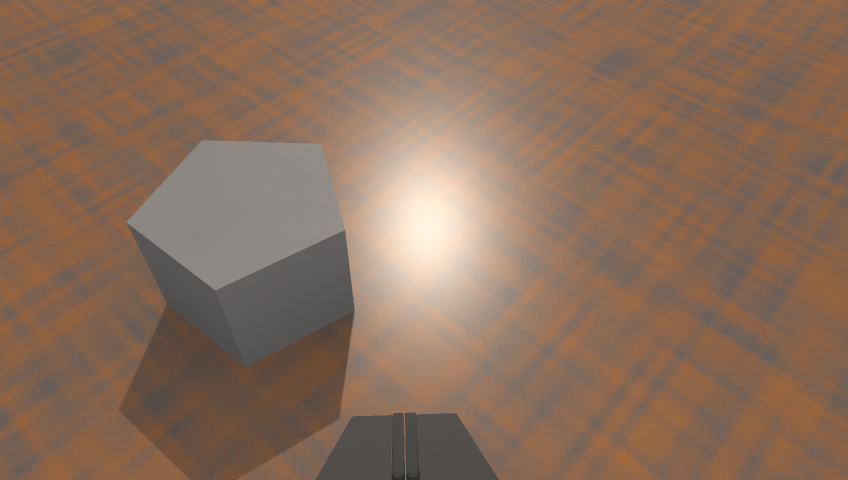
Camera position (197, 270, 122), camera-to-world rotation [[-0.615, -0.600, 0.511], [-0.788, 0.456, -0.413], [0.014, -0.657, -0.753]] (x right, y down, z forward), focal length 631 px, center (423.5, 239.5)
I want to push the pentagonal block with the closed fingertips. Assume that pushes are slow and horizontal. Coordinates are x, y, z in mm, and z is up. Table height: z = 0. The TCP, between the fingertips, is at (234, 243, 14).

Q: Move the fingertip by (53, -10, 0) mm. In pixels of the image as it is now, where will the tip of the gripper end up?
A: (298, 242)

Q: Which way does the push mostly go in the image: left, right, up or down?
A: up

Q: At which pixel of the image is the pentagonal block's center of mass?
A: (255, 244)

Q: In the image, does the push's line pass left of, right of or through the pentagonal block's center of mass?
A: Right of it

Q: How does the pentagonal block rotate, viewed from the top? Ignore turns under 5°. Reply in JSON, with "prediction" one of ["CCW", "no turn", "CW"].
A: {"prediction": "CCW"}

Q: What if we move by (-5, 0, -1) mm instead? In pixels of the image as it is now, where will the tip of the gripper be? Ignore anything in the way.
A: (420, 469)
